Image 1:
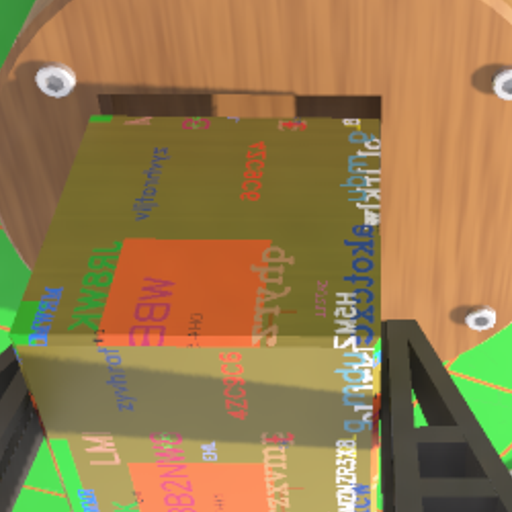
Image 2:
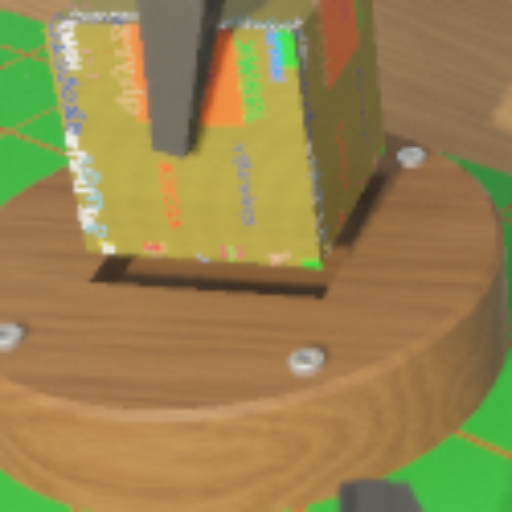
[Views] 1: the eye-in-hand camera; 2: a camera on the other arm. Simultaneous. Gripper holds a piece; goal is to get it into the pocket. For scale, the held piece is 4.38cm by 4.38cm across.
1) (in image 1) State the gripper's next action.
It's lined up and straight, so guide it straight in.
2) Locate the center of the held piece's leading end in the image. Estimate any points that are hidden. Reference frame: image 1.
(246, 219)
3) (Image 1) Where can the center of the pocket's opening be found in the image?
(249, 201)
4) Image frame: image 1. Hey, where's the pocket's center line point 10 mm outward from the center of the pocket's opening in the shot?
(244, 241)
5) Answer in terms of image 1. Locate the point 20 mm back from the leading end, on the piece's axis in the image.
(233, 308)
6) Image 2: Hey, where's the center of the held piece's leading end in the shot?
(243, 202)
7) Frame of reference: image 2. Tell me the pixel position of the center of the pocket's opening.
(244, 226)
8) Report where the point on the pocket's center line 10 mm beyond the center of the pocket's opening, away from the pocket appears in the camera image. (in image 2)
(237, 179)
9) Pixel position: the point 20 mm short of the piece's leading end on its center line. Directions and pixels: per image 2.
(229, 106)
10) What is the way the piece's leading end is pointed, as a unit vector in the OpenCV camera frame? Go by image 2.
[0.07, 0.86, 0.51]
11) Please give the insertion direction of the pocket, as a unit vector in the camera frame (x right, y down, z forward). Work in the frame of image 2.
[0.08, 0.86, 0.51]
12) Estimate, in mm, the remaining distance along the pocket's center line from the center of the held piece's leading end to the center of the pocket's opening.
5.1 mm
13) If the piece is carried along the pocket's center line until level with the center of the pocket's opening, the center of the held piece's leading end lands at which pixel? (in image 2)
(246, 226)
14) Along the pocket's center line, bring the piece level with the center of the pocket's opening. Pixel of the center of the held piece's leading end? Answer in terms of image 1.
(249, 199)
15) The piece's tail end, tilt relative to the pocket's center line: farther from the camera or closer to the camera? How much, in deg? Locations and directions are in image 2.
0°
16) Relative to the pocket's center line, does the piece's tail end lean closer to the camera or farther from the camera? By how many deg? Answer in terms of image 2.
0°
